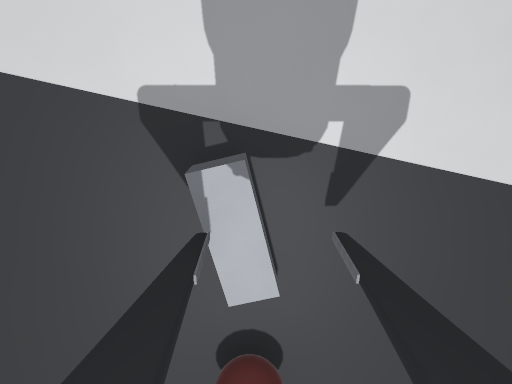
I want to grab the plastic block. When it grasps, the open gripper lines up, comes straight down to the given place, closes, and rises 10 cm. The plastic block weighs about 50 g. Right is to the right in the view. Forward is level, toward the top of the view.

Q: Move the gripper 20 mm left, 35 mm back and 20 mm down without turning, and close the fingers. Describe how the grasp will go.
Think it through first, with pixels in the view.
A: Open fingertips: (185, 269) and (288, 269)
Their height above the table: 4 mm
Way in: clear.
The fingers overlap it by 16 mm from their tips.
Width at the pads: 32 mm
Once gripped, the pads press on it about 10° from head-on.
Weight: about 50 g
Center of mass: (236, 232), 31 mm horizontally from the middle of where it's gripped
The pads can hold that.
Answer: It's held firmly, and lifts cleanly.
